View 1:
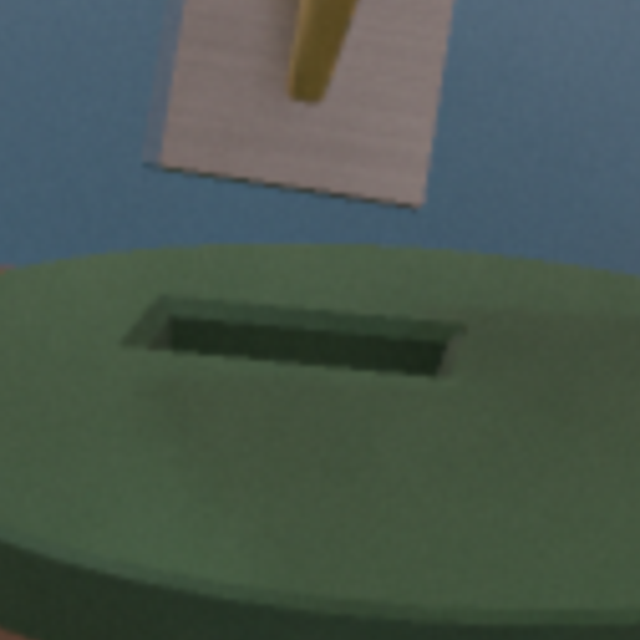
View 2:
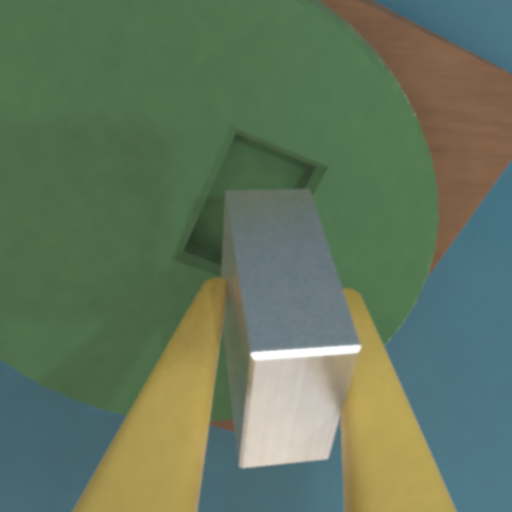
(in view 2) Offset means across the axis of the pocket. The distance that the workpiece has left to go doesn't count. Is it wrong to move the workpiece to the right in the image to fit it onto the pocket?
Yes

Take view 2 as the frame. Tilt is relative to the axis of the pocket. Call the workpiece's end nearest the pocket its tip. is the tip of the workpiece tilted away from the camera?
no

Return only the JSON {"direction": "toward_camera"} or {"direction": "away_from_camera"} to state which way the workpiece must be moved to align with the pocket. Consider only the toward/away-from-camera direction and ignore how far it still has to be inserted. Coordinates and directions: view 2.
{"direction": "away_from_camera"}

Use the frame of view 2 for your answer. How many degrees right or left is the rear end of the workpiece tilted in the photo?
11° right.

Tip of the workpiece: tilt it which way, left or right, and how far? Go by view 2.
11° to the right

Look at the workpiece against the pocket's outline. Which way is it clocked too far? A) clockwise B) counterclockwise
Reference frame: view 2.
B

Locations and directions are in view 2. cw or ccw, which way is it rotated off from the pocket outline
ccw
